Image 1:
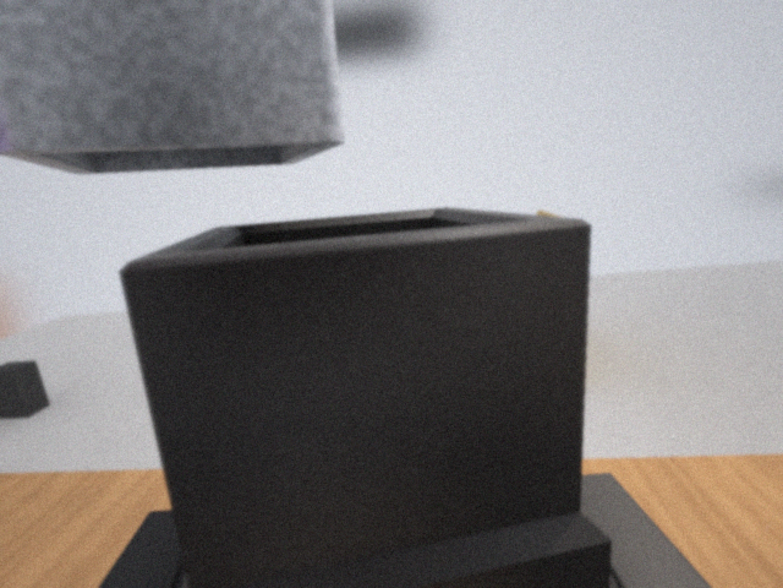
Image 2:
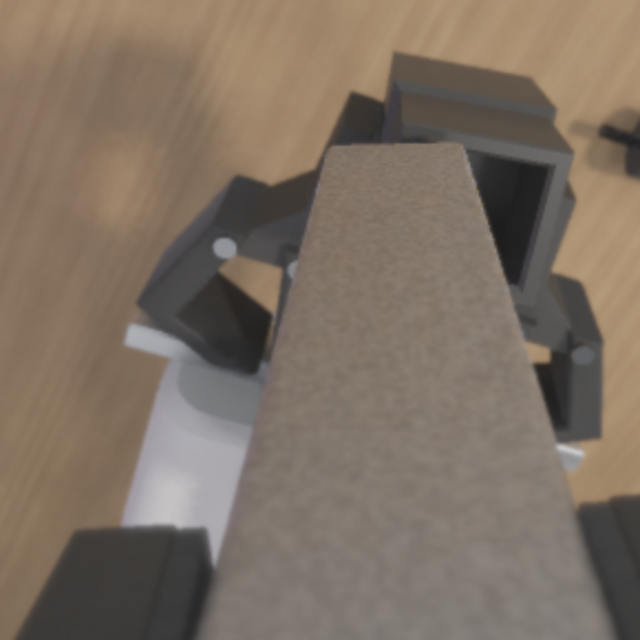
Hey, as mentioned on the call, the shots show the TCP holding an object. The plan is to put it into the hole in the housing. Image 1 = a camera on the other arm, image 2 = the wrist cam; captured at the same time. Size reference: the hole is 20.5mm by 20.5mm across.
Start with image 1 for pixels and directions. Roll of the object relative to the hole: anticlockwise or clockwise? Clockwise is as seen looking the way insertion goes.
Anticlockwise

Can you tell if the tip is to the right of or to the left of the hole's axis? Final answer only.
Left

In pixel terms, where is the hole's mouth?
x=349, y=223

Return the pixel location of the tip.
x=194, y=160

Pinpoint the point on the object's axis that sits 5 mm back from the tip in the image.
x=182, y=93

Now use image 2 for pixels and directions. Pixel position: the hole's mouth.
x=470, y=218

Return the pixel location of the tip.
x=397, y=209

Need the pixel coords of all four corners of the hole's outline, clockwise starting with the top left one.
x=418, y=144, x=550, y=168, x=518, y=288, x=393, y=266

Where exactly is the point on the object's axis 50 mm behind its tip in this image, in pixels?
x=401, y=415

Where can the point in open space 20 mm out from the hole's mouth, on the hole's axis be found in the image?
x=484, y=275

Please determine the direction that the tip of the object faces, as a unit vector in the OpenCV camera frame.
[0.00, -0.30, 0.96]

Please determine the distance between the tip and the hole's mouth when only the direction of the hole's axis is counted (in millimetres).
6.0 mm

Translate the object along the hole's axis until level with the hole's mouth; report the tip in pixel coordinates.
x=396, y=195

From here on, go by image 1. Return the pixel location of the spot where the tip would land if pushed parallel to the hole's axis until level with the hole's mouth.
x=206, y=234

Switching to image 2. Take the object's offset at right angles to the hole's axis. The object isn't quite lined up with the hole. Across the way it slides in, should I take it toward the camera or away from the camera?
away

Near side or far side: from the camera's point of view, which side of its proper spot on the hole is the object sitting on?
Near side

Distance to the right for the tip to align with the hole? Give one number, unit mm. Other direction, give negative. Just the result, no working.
10.7

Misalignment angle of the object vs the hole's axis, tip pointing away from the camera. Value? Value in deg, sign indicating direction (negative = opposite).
0

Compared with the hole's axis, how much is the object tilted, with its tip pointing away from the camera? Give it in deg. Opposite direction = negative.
0
